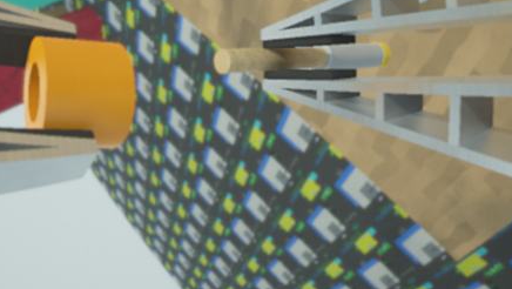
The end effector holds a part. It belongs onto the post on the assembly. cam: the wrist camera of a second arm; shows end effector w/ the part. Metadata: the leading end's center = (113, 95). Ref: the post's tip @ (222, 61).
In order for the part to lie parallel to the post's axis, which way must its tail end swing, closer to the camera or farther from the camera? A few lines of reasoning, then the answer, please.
If it were straight, the part would be seen about 64° from end-on
It's seen about 68° from end-on
Its tail end leans 68 - 64 = 4° farther from the camera, so its leading end points closer to the camera
Answer: Closer
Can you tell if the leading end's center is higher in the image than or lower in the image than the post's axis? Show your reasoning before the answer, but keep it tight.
Leading end at (113, 95), post at (222, 61)
Gap along the axis ≈ 30.2 mm
Pushed straight on, it lands at (217, 88)
Its miss has a component of 26.7 px down in the image
Scale that way ≈ 3.8 px/mm
Offset = 26.7 / 3.8 = 7.0 mm
Answer: Lower
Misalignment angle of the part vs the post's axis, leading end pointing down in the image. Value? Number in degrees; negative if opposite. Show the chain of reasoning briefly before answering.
Leading end at (113, 95)
10 mm back along its center line: (71, 94)
If it were straight, that would be at (72, 97)
The difference has a component of 3.7 px up in the image
At about 4.59 px/mm, that's 3.7 / 4.59 = 0.8 mm
Its tail end leans asin(0.8 / 10) = 5° that way, so its leading end points down in the image
Answer: 5
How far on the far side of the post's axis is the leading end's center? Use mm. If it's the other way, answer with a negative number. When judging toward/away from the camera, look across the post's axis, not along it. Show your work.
Leading end at (113, 95), post at (222, 61)
Gap along the axis ≈ 30.2 mm
Pushed straight on, it lands at (217, 88)
Its miss has a component of 6.5 px farther from the camera
Scale that way ≈ 2.44 px/mm
Offset = 6.5 / 2.44 = 2.7 mm
Answer: 2.7
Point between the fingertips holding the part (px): (77, 97)
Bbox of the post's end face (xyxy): [214, 48, 230, 73]
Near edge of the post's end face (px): (230, 60)
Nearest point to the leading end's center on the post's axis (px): (117, 64)
